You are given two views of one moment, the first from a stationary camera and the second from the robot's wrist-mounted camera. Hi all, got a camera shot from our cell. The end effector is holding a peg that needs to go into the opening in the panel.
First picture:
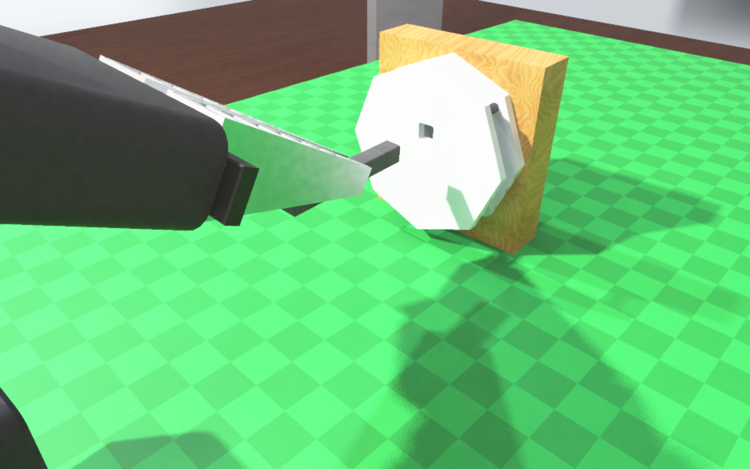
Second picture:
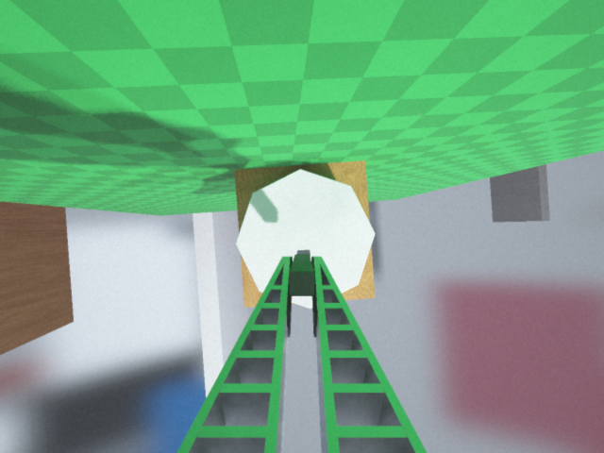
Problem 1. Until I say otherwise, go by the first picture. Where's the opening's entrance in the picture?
[425, 132]

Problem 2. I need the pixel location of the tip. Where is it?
[393, 150]

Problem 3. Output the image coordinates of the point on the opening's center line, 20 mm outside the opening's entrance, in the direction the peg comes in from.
[401, 144]

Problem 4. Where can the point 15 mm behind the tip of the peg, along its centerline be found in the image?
[373, 161]

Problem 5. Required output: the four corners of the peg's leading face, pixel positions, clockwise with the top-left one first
[387, 140], [400, 146], [398, 161], [386, 155]

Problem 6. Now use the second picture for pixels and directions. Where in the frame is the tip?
[302, 261]

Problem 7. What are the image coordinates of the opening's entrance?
[303, 256]

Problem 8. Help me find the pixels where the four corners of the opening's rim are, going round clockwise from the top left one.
[296, 250], [310, 249], [311, 263], [297, 264]

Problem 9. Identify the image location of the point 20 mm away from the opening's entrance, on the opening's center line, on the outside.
[303, 260]

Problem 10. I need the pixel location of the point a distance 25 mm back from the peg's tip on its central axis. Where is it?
[302, 267]

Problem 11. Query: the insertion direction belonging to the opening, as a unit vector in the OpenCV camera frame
[0.00, 0.00, 1.00]

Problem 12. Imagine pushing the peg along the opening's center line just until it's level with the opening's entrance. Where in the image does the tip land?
[302, 256]

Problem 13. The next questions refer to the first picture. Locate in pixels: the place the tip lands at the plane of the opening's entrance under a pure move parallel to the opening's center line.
[427, 133]

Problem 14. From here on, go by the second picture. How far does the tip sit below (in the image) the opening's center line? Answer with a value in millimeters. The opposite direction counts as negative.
0

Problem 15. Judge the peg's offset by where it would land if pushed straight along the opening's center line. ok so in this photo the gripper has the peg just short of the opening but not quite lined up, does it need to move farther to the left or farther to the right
farther to the right

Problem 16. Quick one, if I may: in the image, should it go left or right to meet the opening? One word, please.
right

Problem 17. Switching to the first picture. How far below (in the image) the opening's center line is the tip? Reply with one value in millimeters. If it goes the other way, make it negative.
1

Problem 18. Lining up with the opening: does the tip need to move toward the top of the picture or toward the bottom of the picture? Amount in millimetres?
1 mm up
